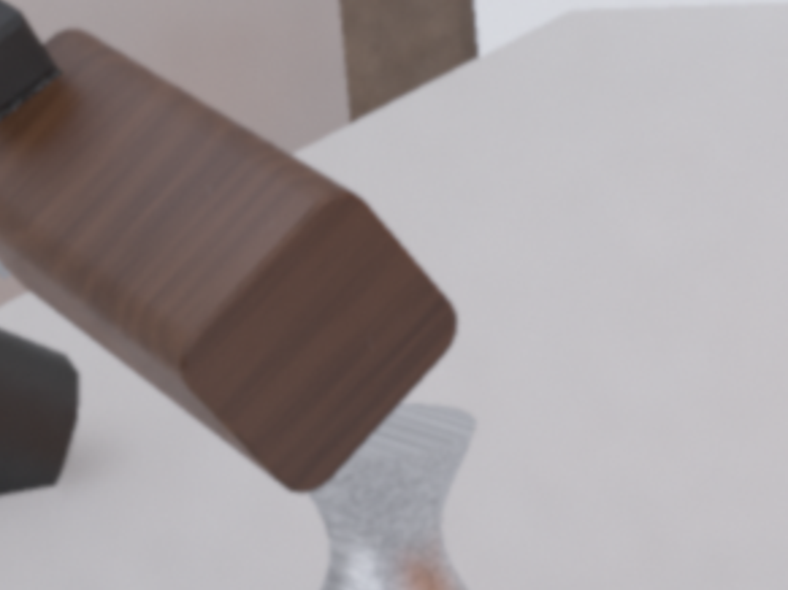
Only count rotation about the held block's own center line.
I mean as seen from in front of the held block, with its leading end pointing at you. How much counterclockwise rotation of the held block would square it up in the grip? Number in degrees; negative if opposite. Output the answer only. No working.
-8.8
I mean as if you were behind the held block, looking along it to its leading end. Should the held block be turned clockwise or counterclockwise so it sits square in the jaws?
counterclockwise
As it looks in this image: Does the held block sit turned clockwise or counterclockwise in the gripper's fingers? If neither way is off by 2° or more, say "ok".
counterclockwise
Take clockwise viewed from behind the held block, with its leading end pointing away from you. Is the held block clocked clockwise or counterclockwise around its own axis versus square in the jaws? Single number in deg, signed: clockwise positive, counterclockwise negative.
8.8
